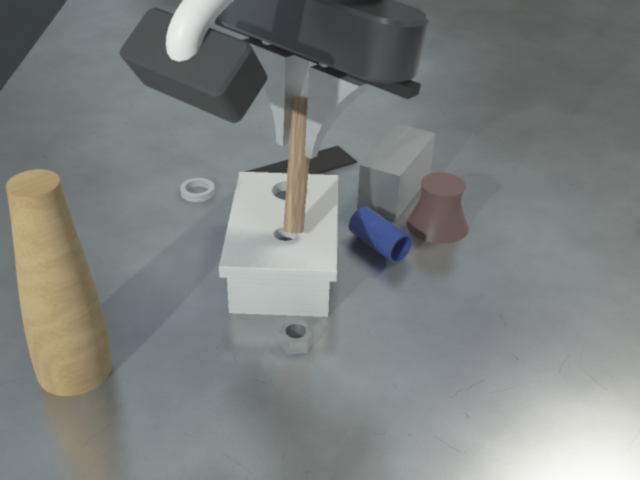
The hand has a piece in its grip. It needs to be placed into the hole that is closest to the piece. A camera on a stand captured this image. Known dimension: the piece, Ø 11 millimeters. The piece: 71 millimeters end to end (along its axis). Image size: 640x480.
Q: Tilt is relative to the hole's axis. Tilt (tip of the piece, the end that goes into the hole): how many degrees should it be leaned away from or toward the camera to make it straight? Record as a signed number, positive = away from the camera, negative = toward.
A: 21.0°

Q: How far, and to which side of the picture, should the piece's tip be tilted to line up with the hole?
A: 4.2° to the right

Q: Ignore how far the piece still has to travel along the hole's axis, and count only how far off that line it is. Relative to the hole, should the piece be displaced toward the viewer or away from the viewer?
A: Away from the viewer

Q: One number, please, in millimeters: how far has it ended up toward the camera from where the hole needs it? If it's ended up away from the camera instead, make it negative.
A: +3 mm

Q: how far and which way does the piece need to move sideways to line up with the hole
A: 4 mm left
